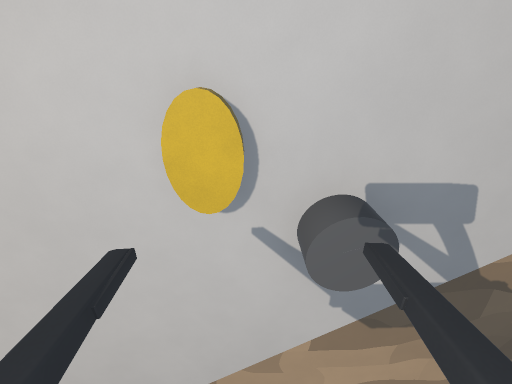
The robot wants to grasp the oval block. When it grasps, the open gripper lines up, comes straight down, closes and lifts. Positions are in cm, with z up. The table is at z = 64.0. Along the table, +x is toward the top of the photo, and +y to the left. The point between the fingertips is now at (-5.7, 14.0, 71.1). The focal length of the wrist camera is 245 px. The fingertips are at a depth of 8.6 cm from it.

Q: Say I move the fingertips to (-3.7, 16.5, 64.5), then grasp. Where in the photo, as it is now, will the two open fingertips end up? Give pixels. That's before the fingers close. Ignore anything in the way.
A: (131, 146) and (276, 144)

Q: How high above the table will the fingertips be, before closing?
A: 0.5 cm

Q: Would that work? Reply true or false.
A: true
